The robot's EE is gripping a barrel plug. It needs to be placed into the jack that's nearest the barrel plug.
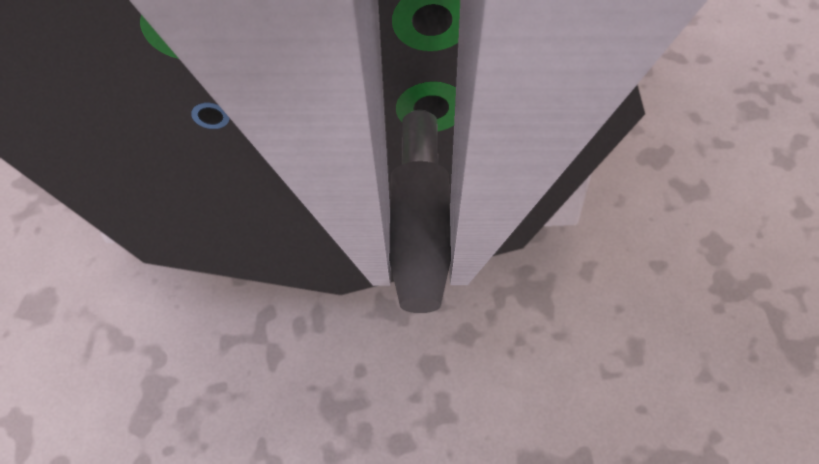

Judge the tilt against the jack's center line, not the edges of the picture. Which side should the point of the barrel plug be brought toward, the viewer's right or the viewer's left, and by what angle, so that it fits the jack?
The viewer's left, 3°
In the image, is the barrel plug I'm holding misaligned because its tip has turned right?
Yes
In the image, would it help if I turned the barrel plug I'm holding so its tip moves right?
No
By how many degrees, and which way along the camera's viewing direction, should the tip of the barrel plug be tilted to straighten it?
7° away from the camera
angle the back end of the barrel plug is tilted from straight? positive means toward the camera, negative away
-7°
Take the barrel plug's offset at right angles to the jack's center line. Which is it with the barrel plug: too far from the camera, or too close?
Too close to the camera, 1 mm.
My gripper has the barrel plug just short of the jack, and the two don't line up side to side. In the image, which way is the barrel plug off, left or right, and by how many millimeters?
Left, 2 mm
